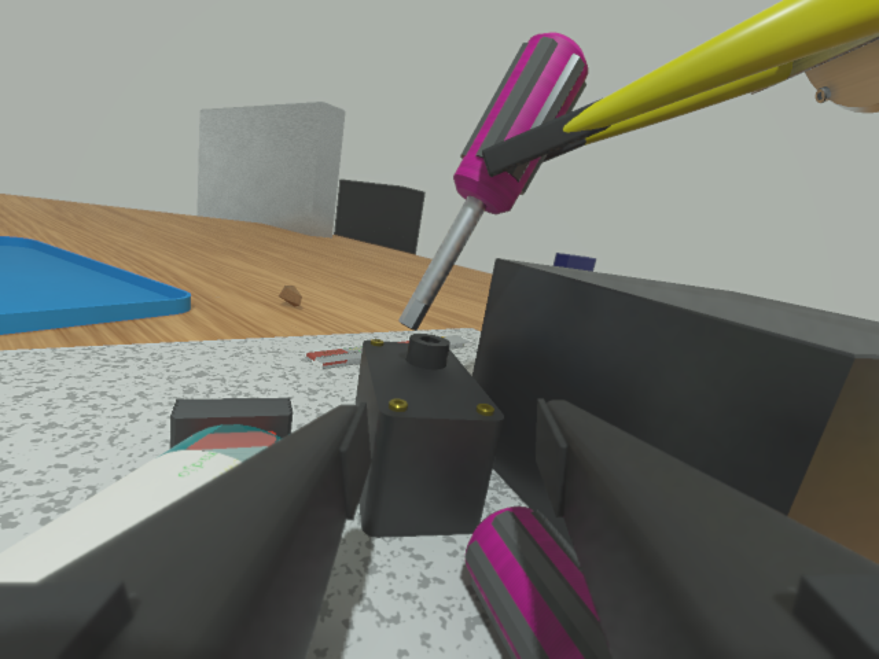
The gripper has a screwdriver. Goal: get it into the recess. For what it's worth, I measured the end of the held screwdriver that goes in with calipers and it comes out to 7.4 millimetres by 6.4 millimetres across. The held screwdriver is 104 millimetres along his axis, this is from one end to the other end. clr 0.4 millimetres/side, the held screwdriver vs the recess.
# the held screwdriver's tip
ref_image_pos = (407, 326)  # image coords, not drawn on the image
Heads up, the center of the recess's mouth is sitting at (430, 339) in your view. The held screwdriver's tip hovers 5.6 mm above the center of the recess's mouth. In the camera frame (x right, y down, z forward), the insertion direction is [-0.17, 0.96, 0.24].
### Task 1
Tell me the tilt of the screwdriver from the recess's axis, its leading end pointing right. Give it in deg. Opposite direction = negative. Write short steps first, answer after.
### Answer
Leading end at (407, 326)
50 mm back along its center line: (479, 198)
If it were straight, that would be at (430, 176)
The difference has a component of 52.4 px right
At about 3.04 px/mm, that's 52.4 / 3.04 = 17.2 mm
Its top leans asin(17.2 / 50) = 20° that way, so its leading end points left
Answer: -20

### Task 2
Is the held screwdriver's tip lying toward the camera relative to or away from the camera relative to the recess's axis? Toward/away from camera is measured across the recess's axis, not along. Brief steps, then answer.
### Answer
Leading end at (407, 326), recess at (430, 339)
Gap along the axis ≈ 5.6 mm
Pushed straight in, it lands at (404, 341)
Its miss has a component of 5.9 px toward the camera
Scale that way ≈ 0.76 px/mm
Offset = 5.9 / 0.76 = 7.8 mm
Answer: Toward

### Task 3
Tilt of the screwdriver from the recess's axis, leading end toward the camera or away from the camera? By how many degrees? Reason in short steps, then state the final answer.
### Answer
If it were straight, the screwdriver would be seen about 76° from end-on
It's seen about 84° from end-on
Its top leans 84 - 76 = 8° away from the camera, so its leading end points toward the camera
Answer: 8 degrees toward

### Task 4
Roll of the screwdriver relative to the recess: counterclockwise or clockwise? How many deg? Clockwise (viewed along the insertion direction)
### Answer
Can't tell exactly from this view: somewhere between 28 degrees clockwise and 3 degrees counterclockwise. A closer look or another angle would help.
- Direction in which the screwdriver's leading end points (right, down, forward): [-0.49, 0.87, 0.08]
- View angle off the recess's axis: 74 degrees
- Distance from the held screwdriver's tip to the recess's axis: 11.8 mm
